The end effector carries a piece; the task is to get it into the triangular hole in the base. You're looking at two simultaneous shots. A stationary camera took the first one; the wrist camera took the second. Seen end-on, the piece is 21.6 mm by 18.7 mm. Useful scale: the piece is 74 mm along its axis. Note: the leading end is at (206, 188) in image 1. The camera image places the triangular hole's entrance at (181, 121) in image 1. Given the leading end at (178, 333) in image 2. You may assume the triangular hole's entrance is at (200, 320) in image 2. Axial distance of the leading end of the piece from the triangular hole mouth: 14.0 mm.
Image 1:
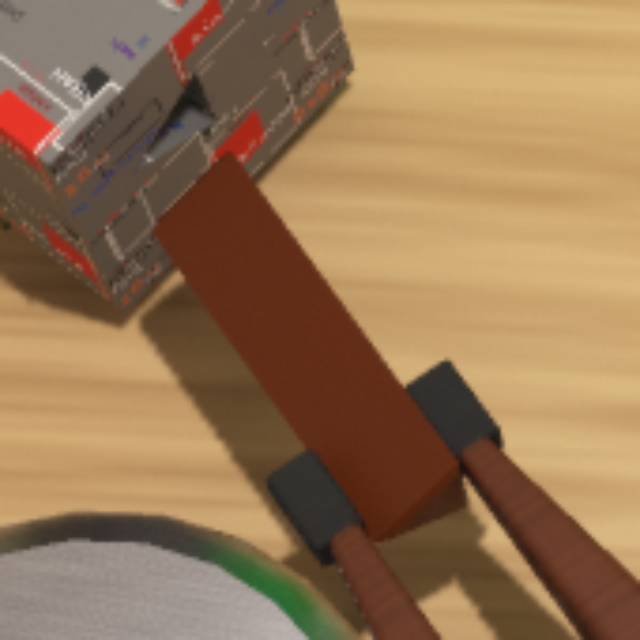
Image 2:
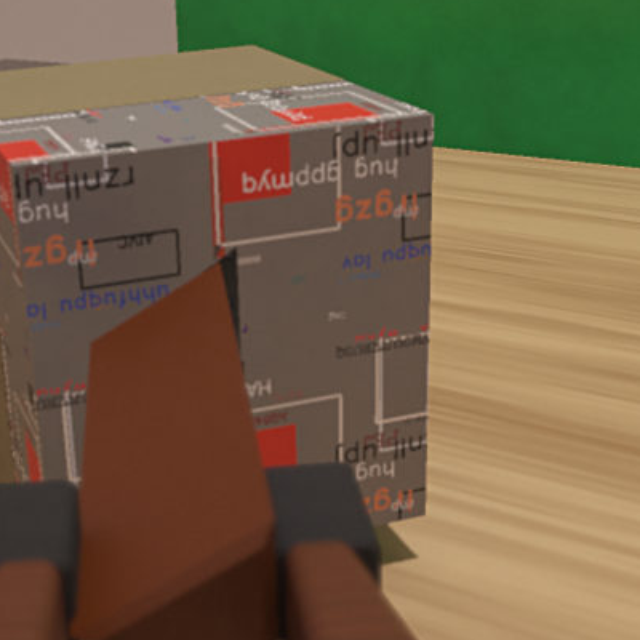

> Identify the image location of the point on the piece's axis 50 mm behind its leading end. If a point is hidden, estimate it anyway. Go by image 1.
(362, 403)

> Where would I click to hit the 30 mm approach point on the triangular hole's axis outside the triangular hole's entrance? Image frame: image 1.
(306, 218)

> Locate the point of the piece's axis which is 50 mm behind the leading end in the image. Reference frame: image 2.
(195, 506)

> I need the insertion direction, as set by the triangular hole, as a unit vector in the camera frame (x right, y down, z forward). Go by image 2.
[-0.30, -0.33, 0.90]

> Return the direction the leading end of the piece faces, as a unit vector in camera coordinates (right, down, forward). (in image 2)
[-0.04, -0.37, 0.93]

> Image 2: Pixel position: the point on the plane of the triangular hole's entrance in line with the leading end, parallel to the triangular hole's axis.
(150, 303)

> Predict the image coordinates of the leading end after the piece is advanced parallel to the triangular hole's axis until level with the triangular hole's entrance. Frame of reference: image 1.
(148, 142)

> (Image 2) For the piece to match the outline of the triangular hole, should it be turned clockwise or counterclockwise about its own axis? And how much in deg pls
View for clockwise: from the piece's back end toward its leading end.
0 degrees

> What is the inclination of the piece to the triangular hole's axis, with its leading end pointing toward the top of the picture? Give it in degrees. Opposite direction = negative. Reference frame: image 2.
1

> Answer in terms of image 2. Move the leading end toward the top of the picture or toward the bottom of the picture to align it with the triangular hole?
Down

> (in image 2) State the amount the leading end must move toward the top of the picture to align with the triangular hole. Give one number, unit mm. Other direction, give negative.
-3.7

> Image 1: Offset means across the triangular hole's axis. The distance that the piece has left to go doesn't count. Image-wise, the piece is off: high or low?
Low

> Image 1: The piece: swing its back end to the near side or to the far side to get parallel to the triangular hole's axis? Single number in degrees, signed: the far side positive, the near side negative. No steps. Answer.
3
